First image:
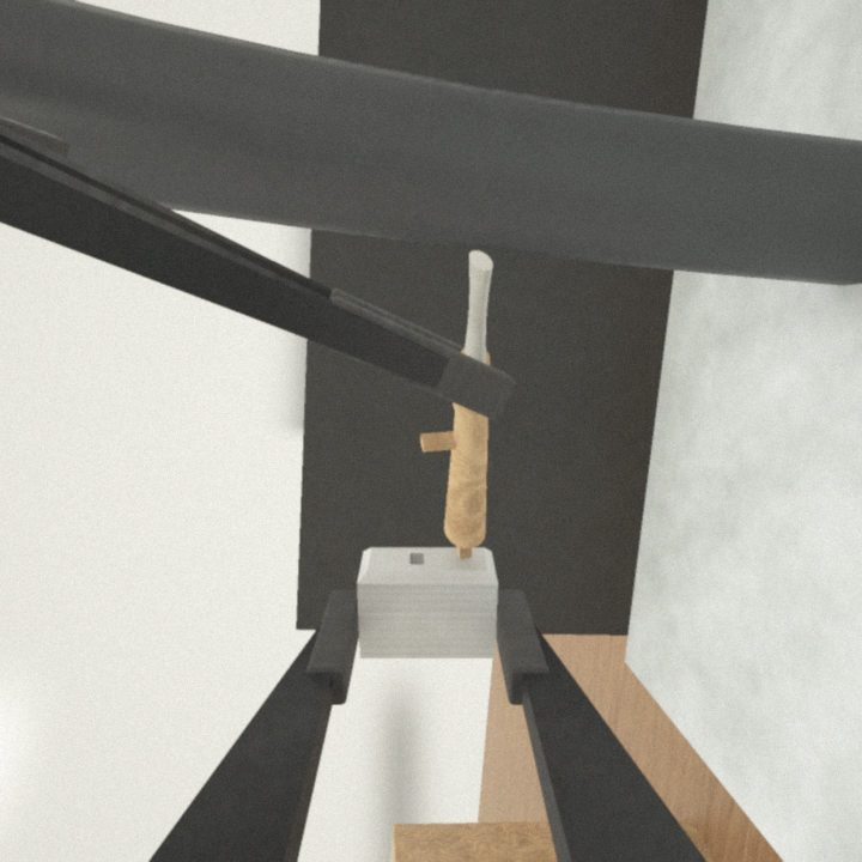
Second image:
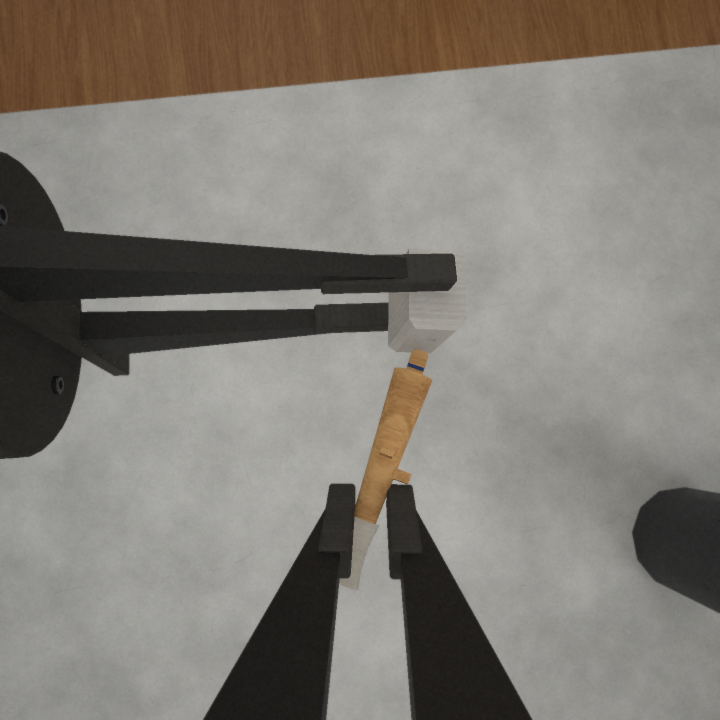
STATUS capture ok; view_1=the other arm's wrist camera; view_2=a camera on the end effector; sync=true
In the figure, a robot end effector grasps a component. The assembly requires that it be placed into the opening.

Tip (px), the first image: [463, 553]
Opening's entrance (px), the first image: [417, 558]
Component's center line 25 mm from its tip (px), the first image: [468, 462]
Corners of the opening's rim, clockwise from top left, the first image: [410, 552], [424, 552], [424, 564], [409, 564]
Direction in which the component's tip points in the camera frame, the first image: [-0.01, 0.81, 0.59]
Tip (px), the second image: [420, 351]
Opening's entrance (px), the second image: [425, 340]
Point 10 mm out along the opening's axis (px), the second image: [426, 377]
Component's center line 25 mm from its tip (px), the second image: [392, 435]
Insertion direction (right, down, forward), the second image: [0.02, -0.98, 0.20]
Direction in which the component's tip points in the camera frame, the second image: [0.33, -0.92, 0.22]
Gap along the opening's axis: 0.8 mm
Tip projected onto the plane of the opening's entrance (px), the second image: [420, 348]
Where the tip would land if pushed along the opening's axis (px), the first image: [463, 556]
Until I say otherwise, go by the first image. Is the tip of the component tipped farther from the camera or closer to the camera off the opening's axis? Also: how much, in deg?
19° farther
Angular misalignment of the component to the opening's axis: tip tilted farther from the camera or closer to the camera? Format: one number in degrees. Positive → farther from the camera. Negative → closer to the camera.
19
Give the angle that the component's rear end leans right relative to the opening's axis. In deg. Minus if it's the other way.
1
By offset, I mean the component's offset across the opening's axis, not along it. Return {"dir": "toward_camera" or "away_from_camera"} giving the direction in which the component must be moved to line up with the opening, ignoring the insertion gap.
{"dir": "toward_camera"}
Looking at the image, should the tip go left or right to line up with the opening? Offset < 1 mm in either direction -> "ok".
Left
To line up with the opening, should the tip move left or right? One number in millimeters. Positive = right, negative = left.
-9.9
